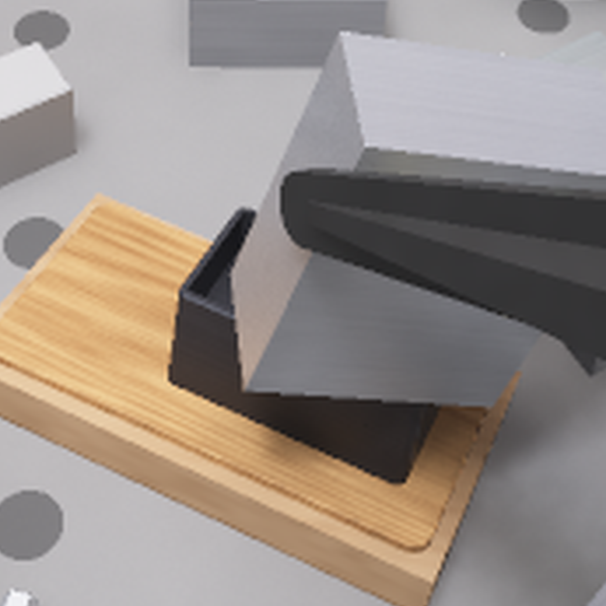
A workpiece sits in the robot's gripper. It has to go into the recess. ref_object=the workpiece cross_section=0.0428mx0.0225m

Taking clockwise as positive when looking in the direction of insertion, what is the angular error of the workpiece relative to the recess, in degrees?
-33°
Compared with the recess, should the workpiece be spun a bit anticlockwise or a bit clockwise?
clockwise
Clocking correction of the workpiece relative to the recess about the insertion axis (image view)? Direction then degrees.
CW 33 deg
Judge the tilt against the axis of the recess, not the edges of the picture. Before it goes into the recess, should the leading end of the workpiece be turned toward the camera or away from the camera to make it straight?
toward
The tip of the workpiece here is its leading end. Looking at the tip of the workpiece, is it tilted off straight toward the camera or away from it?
Away
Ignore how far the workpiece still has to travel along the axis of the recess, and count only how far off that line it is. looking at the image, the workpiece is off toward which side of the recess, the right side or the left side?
the right side
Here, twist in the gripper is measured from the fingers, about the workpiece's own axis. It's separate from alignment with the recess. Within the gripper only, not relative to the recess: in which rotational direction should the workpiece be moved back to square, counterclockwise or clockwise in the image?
Counterclockwise
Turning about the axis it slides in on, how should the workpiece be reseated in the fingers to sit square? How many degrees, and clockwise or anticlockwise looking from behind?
19 degrees anticlockwise
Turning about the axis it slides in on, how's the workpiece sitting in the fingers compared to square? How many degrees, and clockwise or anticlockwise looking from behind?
19 degrees clockwise
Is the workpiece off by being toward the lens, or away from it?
Toward the lens, 13 mm.
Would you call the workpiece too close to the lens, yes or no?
Yes
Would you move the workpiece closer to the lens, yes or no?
No
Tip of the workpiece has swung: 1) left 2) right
1
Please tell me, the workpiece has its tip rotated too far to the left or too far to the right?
Too far to the left.
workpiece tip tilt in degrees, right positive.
-11
